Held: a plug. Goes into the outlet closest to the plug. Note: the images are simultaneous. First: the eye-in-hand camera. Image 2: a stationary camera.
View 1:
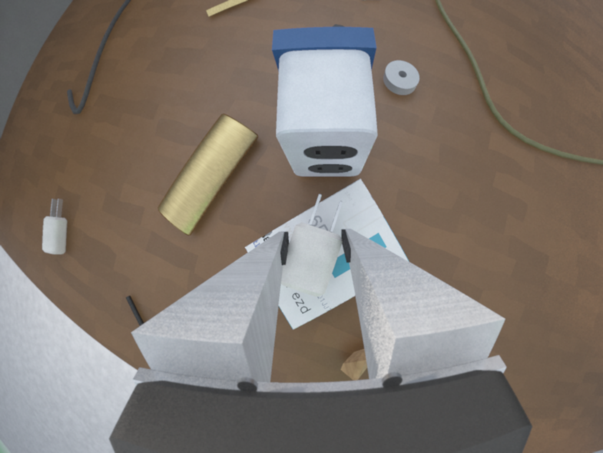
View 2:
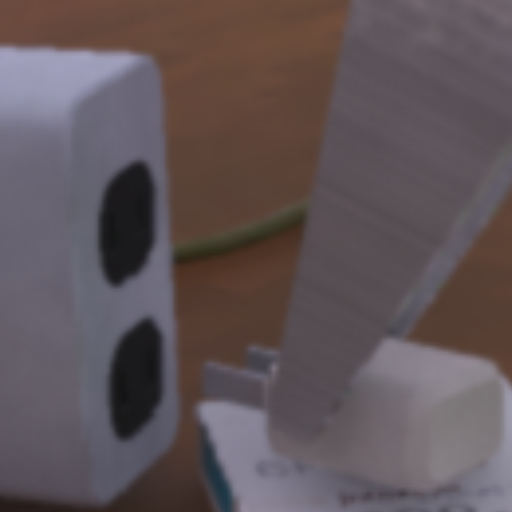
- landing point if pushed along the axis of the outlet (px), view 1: (330, 167)
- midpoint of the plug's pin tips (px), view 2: (226, 370)

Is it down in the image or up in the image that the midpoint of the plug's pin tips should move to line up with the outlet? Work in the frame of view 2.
down

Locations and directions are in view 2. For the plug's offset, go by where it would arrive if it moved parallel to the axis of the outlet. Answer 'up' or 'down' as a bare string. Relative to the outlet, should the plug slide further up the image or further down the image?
down
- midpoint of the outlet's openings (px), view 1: (330, 169)
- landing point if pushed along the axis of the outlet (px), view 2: (136, 362)
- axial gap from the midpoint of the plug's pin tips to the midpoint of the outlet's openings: 18.5 mm

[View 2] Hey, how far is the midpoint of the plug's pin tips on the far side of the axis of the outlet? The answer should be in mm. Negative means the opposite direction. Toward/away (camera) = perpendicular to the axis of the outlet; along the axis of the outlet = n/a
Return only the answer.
-1.2

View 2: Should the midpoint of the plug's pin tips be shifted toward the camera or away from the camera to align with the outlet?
away
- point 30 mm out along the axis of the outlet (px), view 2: (283, 393)

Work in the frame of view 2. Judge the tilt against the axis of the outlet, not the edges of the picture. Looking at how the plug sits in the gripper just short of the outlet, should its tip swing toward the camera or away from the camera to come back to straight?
Its tip should swing 17.1° toward the camera.

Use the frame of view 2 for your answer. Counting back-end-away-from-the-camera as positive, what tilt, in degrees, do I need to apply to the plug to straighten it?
17.1 degrees
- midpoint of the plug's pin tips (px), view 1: (330, 198)

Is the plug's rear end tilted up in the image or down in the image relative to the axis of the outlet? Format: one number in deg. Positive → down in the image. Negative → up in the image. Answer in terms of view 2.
6.7

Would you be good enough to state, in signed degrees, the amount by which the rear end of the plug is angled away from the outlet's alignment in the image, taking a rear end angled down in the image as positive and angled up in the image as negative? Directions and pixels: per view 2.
+6.7°
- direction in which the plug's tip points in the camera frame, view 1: [0.32, -0.95, 0.02]
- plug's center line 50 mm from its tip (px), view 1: (303, 279)
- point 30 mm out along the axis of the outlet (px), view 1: (330, 218)
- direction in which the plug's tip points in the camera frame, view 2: [-0.77, -0.22, 0.60]
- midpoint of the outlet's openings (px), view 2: (137, 379)
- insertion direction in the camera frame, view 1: [0.01, -1.00, 0.05]
